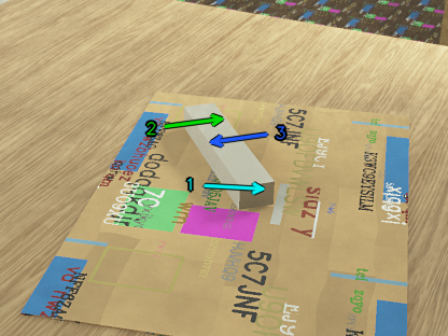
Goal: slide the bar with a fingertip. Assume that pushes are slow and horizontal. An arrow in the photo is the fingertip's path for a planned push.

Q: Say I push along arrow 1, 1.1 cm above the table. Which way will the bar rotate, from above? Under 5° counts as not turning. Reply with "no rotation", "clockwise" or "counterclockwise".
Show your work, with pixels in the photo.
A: The push goes from (205, 185) to (262, 188).
In the photo, it goes mostly right.
The center of mass is at (225, 152).
The push's line passes below the center of mass.
Pushing right, below the center of mass, turns it counterclockwise.
Answer: counterclockwise
